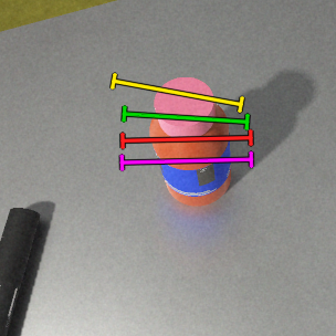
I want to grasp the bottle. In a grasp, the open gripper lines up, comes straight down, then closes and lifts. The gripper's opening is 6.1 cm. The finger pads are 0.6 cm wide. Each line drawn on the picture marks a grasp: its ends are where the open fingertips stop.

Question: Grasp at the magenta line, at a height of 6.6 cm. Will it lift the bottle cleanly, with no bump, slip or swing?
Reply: No
